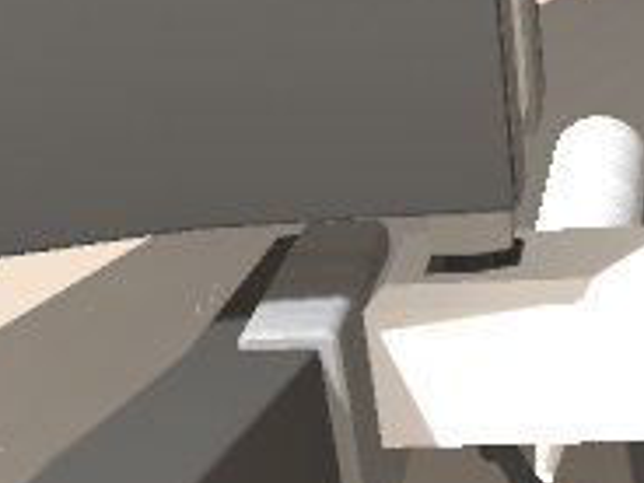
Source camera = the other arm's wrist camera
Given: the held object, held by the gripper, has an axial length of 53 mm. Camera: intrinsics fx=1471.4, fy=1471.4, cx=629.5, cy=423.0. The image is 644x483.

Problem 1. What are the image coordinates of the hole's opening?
x=476, y=253
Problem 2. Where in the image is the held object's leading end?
x=476, y=240
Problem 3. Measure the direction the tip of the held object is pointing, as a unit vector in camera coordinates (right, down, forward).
[0.05, 0.88, 0.47]
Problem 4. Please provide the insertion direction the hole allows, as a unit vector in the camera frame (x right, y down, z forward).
[0.05, 0.88, 0.47]
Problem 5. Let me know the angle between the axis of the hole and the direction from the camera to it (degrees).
69°
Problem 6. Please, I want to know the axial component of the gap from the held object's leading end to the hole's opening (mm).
0.8 mm
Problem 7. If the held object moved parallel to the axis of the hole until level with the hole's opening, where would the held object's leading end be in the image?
x=477, y=247
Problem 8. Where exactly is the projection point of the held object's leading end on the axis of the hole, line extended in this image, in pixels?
x=476, y=246
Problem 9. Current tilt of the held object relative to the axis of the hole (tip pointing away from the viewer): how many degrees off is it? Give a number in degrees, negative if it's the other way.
0
